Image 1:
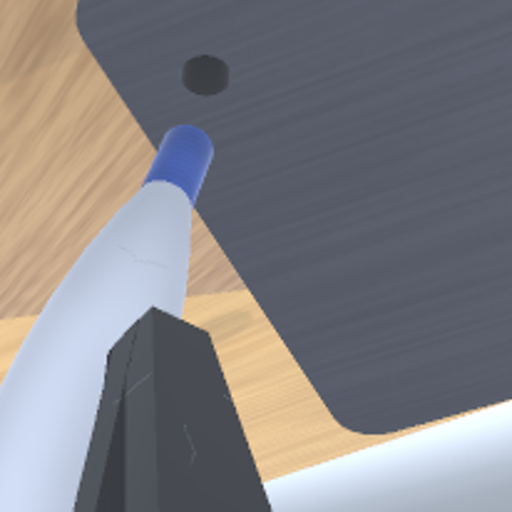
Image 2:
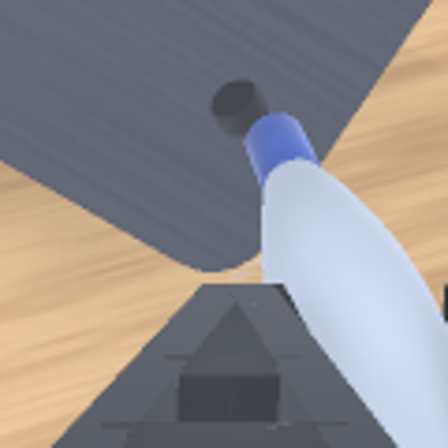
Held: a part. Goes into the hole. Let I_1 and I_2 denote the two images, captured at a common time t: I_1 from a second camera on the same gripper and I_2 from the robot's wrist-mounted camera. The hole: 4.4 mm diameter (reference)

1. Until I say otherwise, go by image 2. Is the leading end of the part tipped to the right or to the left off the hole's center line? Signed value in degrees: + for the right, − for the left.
-3
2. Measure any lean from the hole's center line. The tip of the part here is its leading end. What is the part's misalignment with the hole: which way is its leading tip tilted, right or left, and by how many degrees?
Left, 3 degrees
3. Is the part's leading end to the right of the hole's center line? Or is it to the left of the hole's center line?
right
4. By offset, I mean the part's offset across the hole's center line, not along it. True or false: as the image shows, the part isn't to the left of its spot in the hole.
True
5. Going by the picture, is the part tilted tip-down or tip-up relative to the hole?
tip-up
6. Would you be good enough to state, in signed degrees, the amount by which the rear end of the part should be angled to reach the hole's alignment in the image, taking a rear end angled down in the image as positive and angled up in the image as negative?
-13°
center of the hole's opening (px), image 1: (205, 75)
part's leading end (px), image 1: (188, 145)
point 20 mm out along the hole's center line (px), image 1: (194, 254)
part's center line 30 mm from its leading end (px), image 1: (54, 460)
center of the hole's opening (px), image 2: (239, 108)
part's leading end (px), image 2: (274, 139)
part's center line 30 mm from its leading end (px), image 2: (377, 375)
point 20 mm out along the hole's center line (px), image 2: (285, 179)
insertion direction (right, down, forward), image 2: [0.00, -0.37, 0.93]
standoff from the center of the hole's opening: 8 mm
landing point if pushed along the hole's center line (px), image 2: (256, 113)
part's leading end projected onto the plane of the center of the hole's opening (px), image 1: (193, 83)
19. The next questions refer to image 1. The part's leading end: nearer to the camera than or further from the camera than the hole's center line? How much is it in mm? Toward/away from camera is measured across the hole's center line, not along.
further, 1 mm
